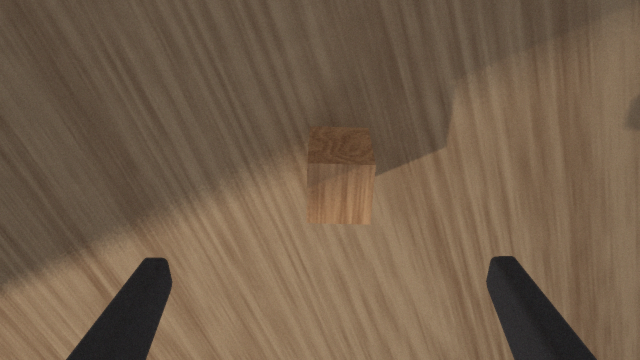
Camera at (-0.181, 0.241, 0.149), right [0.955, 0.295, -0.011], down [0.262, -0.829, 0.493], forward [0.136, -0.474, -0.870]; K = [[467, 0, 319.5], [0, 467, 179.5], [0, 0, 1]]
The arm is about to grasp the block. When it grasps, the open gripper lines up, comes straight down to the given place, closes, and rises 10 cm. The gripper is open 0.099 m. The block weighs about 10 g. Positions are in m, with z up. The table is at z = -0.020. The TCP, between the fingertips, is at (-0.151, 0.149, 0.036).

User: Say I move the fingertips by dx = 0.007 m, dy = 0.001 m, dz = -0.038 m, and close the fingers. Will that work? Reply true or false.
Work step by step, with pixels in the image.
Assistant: Open fingertips: (216, 208) and (474, 207)
Their height above the table: 0.018 m
Way in: clear.
The fingers overlap it by 0.014 m from their tips.
Width at the pads: 0.022 m
Once gripped, the pads press on it head-on.
Weight: about 10 g
Center of mass: (338, 173), 0.011 m horizontally from the middle of where it's gripped
The pads can hold that.
Answer: true

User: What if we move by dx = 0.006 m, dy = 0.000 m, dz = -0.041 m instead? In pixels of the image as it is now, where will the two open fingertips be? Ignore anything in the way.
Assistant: (216, 206) and (471, 204)

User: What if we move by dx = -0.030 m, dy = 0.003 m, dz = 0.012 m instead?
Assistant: (50, 265) and (406, 264)

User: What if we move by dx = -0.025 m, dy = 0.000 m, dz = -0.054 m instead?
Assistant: (146, 168) and (390, 166)
